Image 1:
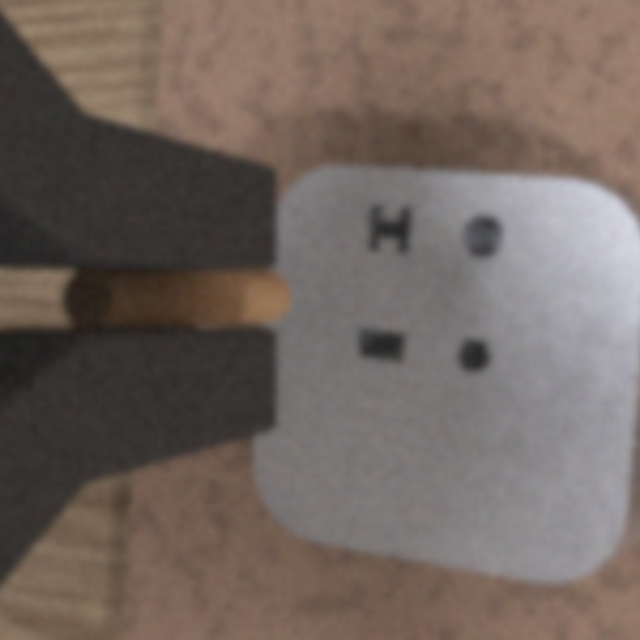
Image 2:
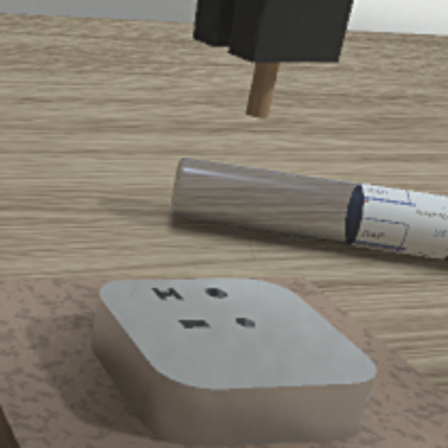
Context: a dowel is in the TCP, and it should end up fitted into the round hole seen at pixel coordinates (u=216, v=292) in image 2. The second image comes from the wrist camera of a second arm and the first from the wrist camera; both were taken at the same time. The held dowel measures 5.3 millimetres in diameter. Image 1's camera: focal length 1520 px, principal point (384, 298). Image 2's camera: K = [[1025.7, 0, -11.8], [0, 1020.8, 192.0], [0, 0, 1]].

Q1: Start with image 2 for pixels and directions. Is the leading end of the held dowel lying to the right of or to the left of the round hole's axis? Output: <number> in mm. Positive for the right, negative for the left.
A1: +0.7
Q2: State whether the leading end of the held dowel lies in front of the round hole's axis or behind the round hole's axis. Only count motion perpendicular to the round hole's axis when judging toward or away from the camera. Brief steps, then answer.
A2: Image 2: tip at (256, 114), round hole at (216, 292)
Image 1: tip at (268, 296), round hole at (483, 236)
Let g be the gap along the axis, d the offset away from image 2's camera, and s the offset to the right in image 2
s ≈ 0.7 mm
In image 2 it looks 42.7 mm out along the axis: 0.92 g + 0.4 d = 42.7
In image 1 it looks 7.2 mm across the axis (down is positive): -0.84 d + 0.55 s = 7.2
Solving: g = 49.9 mm, d = -8.1 mm
Answer: in front
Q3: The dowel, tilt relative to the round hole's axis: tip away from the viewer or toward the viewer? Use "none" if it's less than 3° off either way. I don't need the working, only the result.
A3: none
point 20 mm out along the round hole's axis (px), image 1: (422, 233)
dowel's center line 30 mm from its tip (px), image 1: (96, 299)
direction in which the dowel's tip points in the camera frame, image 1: [0.43, -0.01, 0.90]
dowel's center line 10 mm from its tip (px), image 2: (265, 73)
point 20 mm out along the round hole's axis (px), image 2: (231, 221)
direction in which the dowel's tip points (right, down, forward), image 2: [-0.11, 0.93, 0.34]
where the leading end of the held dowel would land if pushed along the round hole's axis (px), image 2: (216, 306)
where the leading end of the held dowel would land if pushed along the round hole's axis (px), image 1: (453, 289)
